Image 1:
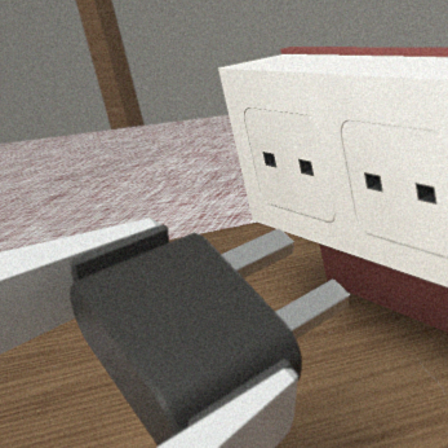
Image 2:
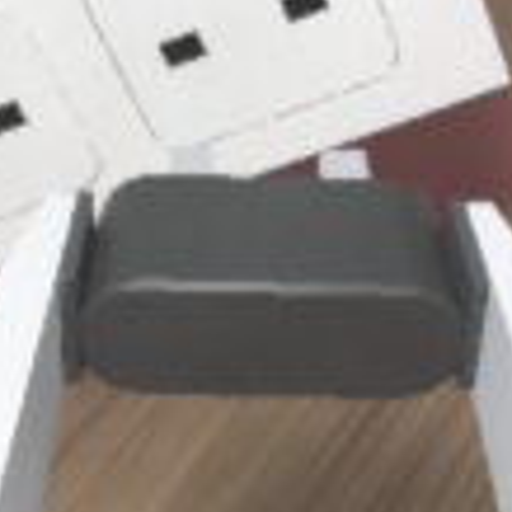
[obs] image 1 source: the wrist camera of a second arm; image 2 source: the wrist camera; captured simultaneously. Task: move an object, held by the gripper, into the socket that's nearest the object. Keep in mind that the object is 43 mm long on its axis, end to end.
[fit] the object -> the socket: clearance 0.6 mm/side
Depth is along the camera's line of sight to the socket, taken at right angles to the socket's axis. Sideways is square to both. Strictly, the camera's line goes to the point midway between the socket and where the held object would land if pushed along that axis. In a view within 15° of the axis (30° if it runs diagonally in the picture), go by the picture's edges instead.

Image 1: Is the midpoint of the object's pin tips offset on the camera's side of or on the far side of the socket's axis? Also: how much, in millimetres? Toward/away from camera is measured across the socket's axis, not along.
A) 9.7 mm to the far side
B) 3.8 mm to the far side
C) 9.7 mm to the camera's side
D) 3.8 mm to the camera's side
B
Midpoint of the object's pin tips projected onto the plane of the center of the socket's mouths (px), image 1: [404, 217]
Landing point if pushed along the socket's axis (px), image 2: [264, 70]
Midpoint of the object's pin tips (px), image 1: [313, 265]
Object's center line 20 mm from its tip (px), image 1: [235, 306]
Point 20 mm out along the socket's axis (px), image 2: [242, 79]

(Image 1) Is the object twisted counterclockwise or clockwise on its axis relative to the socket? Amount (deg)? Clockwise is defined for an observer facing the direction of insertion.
25° clockwise

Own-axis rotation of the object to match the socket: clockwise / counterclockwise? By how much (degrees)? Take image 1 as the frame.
25° counterclockwise
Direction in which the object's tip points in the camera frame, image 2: [-0.02, -0.46, 0.89]
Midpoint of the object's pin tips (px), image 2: [267, 158]
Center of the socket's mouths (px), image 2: [243, 26]
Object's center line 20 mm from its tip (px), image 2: [269, 233]
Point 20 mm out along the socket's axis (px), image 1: [339, 215]
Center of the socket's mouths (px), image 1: [398, 187]
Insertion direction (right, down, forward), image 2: [-0.02, -0.46, 0.89]

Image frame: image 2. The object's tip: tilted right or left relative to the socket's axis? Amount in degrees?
0°

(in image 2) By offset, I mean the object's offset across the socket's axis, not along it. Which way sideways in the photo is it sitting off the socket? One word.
right

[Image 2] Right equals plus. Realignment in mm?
-3.5 mm
